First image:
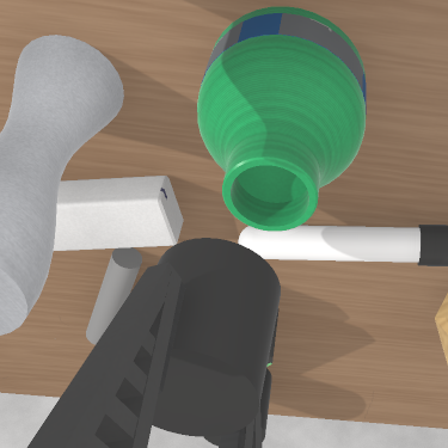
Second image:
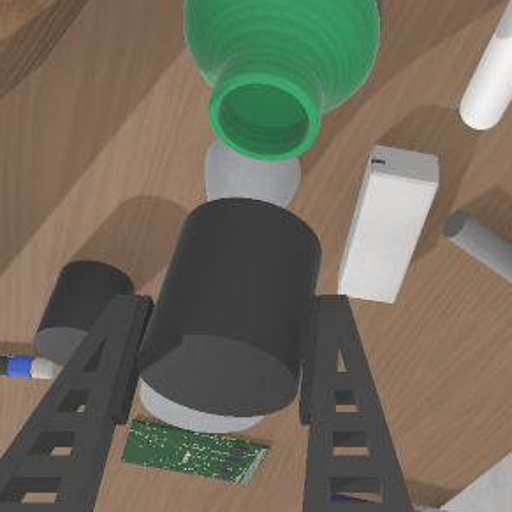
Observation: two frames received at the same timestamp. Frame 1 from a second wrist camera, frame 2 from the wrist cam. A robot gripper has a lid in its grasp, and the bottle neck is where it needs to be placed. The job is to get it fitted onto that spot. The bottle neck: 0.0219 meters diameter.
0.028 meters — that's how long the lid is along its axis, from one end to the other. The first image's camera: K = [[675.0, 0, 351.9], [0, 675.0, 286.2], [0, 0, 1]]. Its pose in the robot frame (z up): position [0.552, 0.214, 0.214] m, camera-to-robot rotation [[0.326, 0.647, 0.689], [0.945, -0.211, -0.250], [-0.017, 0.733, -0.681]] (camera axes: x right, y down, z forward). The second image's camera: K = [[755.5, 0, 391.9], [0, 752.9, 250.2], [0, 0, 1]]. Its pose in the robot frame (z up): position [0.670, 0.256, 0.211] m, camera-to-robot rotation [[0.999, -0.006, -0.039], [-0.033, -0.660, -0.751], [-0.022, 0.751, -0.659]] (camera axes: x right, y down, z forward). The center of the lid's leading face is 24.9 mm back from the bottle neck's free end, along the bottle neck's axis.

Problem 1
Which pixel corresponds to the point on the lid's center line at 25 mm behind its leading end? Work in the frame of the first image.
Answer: (191, 381)
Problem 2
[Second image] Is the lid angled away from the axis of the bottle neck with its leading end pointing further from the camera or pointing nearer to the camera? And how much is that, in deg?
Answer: nearer, 2.4 deg
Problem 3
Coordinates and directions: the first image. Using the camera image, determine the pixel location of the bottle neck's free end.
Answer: (270, 197)
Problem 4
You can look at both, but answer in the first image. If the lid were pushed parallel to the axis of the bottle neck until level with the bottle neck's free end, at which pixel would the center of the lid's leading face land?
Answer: (235, 206)
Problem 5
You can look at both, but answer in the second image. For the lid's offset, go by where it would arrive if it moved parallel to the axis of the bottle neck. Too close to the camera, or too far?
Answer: Too far.
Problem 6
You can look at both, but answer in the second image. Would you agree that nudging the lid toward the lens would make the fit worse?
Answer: No
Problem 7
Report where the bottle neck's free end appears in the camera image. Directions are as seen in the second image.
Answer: (263, 121)
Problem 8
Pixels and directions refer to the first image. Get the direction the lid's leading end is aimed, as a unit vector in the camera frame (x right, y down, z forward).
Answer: [0.06, -0.70, 0.71]
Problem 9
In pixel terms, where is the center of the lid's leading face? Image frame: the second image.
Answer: (252, 244)
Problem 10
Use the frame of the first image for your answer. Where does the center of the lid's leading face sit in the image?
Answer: (219, 284)
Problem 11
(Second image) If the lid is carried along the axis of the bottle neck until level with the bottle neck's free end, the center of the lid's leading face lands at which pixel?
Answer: (270, 154)
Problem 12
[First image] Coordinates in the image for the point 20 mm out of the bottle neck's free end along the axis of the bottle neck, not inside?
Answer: (260, 259)
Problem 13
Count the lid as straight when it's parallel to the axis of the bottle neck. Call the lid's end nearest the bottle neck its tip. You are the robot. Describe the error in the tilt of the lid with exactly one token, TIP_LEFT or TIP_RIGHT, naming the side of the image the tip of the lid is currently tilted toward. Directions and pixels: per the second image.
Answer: TIP_RIGHT
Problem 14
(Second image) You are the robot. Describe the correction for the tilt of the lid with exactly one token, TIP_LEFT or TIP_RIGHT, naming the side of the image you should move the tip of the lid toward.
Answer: TIP_LEFT
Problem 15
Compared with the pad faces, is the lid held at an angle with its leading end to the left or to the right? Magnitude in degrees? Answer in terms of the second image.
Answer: right, 4.5 deg
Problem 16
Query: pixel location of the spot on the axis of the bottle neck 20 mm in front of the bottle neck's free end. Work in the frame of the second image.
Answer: (248, 192)
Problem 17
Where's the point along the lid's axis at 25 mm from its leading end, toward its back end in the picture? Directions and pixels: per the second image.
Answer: (222, 361)
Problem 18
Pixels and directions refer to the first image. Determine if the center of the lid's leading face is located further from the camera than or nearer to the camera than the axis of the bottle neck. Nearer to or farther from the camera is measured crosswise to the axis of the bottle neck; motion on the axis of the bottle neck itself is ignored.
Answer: further
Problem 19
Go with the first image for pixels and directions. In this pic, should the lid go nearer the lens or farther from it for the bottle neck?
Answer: Nearer
